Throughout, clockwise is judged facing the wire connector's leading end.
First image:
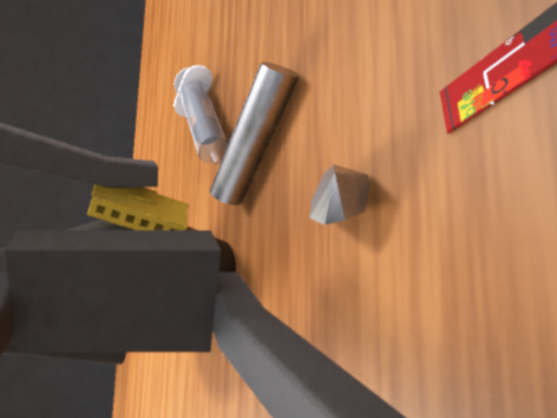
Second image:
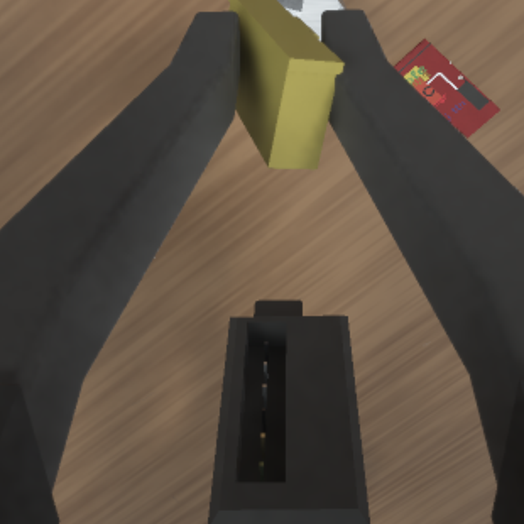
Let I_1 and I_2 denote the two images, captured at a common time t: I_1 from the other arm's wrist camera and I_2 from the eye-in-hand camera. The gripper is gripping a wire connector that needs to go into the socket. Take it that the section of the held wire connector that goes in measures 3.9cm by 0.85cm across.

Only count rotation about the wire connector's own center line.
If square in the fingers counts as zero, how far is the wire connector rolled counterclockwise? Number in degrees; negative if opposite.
-18
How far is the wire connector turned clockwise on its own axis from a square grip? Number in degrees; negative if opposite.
18
